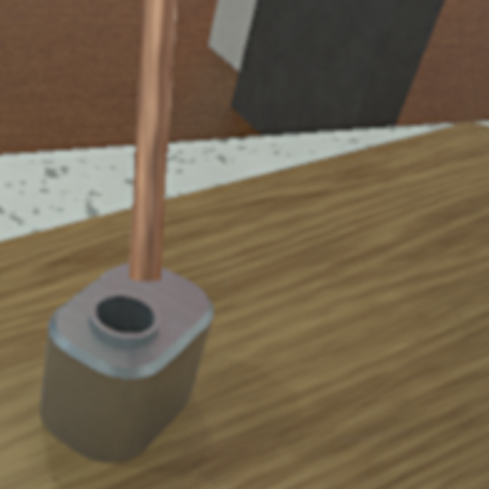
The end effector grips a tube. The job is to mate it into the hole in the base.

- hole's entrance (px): (124, 314)
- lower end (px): (144, 278)
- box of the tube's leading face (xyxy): [128, 274, 160, 281]
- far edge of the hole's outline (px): (128, 296)
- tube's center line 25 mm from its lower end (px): (150, 173)
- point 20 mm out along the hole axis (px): (137, 250)
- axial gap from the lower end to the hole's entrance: 14.4 mm
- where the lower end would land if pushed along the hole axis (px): (135, 323)
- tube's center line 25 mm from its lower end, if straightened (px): (162, 187)
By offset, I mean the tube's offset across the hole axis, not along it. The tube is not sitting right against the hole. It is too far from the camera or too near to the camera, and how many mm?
Too near to the camera, by 2.8 mm.
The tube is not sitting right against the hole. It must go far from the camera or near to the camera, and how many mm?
Far from the camera, by 2.8 mm.
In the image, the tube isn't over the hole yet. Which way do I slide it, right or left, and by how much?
Left, 3.0 mm
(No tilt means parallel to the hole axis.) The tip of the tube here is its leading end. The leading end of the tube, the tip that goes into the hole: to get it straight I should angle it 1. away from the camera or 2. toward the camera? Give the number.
1
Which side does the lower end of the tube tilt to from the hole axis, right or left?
right
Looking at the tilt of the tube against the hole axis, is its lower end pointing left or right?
right
